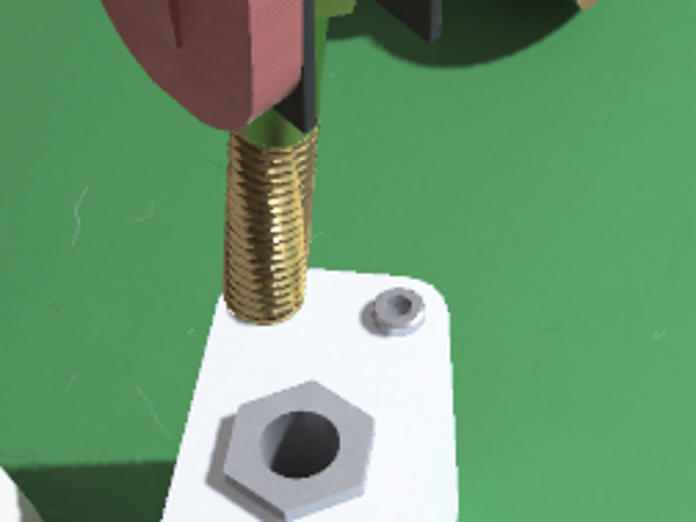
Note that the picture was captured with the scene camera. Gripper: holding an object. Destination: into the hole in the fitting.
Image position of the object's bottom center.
[263, 296]
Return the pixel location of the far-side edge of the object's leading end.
[258, 266]
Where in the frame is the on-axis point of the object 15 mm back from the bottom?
[270, 186]
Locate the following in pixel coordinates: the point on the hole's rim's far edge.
[293, 411]
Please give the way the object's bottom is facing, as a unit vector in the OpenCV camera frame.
[-0.12, 0.66, 0.75]
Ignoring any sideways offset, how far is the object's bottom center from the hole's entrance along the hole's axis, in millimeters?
23.1 mm
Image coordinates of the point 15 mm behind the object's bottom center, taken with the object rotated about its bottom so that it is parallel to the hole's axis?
[246, 193]
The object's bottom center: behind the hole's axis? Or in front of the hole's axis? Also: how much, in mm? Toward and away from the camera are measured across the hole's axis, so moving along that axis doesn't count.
1.6 mm behind
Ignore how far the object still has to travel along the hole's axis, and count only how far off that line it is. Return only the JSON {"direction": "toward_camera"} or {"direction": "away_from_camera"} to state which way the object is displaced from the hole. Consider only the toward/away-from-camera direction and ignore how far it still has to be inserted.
{"direction": "away_from_camera"}
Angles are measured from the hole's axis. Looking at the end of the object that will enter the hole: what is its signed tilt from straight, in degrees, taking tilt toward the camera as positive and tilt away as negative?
2°
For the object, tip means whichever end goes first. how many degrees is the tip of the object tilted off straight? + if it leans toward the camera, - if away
+2°
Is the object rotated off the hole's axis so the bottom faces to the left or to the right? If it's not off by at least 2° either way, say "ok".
Left
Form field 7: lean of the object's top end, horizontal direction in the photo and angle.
Right, 8°
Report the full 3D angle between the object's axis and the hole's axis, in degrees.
9
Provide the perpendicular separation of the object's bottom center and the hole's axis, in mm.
2.0
